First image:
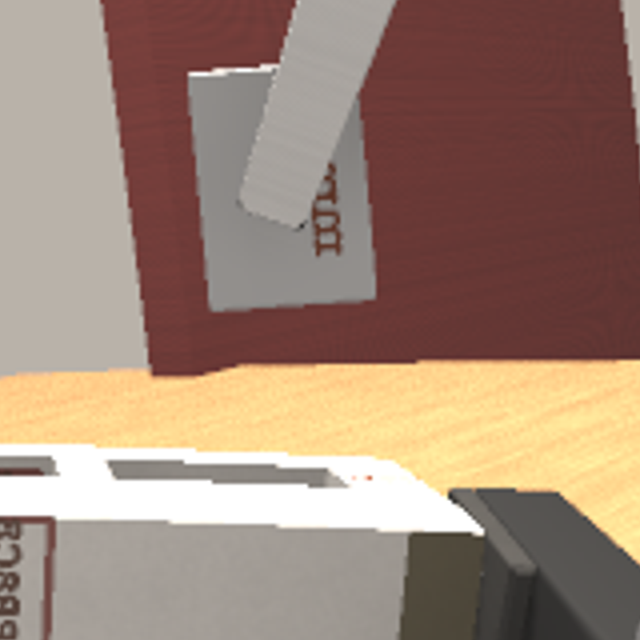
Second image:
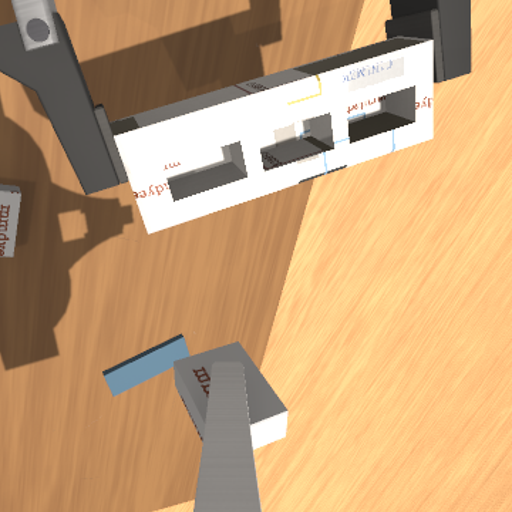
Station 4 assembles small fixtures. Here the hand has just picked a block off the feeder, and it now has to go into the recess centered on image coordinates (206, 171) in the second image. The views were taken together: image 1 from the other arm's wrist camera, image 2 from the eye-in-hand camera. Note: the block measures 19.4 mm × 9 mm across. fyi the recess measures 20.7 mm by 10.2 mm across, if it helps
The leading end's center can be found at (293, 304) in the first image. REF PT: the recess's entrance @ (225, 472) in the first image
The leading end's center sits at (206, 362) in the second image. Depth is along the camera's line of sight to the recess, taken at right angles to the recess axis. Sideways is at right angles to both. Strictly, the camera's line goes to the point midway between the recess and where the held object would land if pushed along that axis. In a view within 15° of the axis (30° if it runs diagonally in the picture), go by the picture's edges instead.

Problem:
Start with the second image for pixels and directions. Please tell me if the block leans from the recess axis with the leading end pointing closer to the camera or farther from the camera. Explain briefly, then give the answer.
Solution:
Leading end at (206, 362)
20 mm back along its center line: (237, 414)
If it were straight, that would be at (226, 415)
The difference has a component of 4.6 px farther from the camera
At about 2.79 px/mm, that's 4.6 / 2.79 = 1.6 mm
Its rear end leans asin(1.6 / 20) = 5° that way, so its leading end points closer to the camera
Answer: Closer
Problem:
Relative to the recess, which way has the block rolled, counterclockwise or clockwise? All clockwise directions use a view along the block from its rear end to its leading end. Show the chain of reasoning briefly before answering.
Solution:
Across its leading end, its midline runs from (175, 372) to (236, 352)
Matched to the recess, that would run from (176, 377) to (235, 347)
So it's rolled about 12° clockwise
Answer: Clockwise
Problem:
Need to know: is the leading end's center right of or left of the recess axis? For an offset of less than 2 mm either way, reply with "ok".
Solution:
Left
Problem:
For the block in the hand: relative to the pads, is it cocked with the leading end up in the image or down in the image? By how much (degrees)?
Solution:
0 degrees
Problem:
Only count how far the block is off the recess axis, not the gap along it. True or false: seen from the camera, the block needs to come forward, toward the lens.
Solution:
True
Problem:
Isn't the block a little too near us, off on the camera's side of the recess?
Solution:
No
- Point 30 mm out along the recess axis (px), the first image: (245, 128)
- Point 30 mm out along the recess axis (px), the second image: (243, 217)
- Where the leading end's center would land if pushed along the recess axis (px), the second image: (197, 337)
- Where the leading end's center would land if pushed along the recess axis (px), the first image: (287, 401)
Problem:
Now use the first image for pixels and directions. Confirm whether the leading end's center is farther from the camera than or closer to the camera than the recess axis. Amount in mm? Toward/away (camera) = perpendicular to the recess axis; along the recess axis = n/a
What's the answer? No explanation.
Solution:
51.7 mm farther
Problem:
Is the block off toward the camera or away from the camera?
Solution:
away from the camera
